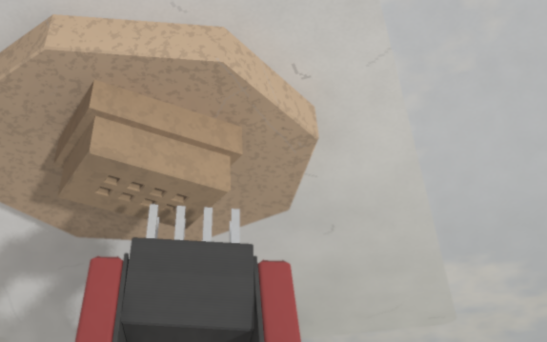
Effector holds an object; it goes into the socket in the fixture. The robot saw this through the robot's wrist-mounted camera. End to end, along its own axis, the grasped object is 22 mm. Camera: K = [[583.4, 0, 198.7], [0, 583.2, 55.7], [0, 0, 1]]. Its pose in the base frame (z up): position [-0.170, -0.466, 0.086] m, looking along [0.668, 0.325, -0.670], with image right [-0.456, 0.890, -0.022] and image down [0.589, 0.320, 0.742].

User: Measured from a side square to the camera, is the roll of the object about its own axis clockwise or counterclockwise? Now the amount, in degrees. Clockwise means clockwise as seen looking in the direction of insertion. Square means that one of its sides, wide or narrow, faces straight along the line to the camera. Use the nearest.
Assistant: counterclockwise, 1°
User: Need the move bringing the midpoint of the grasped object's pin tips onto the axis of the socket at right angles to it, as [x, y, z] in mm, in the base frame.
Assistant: [11.9, -6.5, 0.0]
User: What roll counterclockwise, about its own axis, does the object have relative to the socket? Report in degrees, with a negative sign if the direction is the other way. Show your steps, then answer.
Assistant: Across its leading end, its midline runs from x=150, y=212 to x=238, y=217
Matched to the socket, that would run from x=154, y=203 to x=232, y=225
So it's rolled about 26° counterclockwise
Answer: 26
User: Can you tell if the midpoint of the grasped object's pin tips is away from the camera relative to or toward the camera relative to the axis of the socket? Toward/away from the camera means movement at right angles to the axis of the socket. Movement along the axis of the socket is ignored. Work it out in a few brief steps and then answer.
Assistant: Leading end at x=194, y=214, socket at x=142, y=194
Gap along the axis ≈ 8.1 mm
Pushed straight in, it lands at x=195, y=177
Its miss has a component of 20.6 px toward the camera
Scale that way ≈ 2.45 px/mm
Offset = 20.6 / 2.45 = 8.4 mm
Answer: toward
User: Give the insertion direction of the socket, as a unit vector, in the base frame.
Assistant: [0.00, 0.00, -1.00]
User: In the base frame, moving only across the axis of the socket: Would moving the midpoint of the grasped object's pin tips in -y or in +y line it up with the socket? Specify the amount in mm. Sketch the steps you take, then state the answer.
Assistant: Move right ≈ -10.6 mm, along [-0.39, 0.92, 0.00]
Move away from the camera ≈ 8.4 mm, along [0.92, 0.39, 0.00]
y: -10.6 × 0.92 + 8.4 × 0.39 = -6.5 mm
Answer: -y, 6.5 mm
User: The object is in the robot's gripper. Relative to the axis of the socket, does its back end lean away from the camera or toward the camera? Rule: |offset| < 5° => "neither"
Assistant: neither
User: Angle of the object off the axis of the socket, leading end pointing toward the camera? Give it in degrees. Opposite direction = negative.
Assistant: 1
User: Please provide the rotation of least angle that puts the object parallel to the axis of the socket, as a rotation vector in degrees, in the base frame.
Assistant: [-1, -1, 0]
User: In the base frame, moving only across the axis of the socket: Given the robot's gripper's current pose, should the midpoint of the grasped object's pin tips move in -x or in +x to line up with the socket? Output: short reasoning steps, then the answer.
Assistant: Move right ≈ -10.6 mm, along [-0.39, 0.92, 0.00]
Move away from the camera ≈ 8.4 mm, along [0.92, 0.39, 0.00]
x: -10.6 × -0.39 + 8.4 × 0.92 = 11.9 mm
Answer: +x
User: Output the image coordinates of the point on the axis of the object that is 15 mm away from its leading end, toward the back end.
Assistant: x=189, y=294
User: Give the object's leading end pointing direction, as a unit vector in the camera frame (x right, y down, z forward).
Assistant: [0.05, -0.75, 0.66]
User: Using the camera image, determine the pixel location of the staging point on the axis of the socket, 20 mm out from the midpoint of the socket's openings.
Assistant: x=133, y=291
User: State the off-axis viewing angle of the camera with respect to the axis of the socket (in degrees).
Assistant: 62°
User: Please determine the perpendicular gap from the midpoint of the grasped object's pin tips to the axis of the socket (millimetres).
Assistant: 13.6 mm
